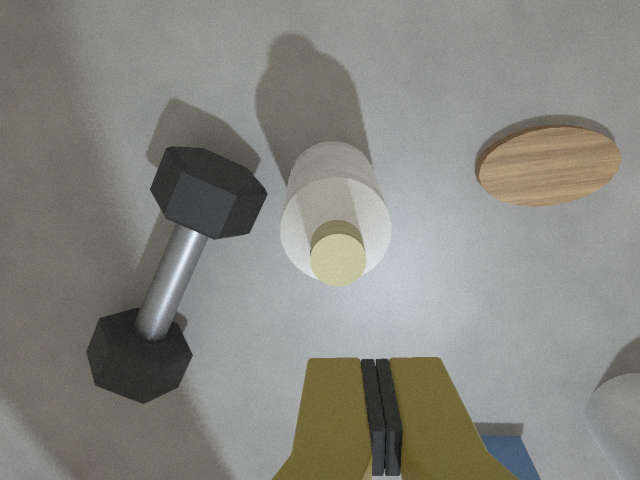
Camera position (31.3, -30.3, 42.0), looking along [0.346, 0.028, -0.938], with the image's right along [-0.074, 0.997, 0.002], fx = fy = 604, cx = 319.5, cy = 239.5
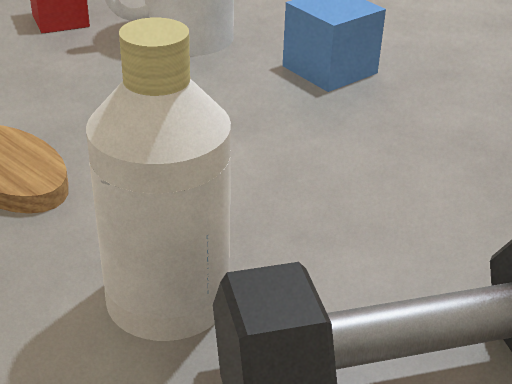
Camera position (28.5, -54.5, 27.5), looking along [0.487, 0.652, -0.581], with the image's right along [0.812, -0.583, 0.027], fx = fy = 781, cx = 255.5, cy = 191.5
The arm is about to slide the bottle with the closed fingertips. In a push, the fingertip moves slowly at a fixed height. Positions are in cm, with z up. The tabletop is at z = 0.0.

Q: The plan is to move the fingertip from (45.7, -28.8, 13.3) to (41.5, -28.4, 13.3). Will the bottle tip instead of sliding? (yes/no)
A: yes
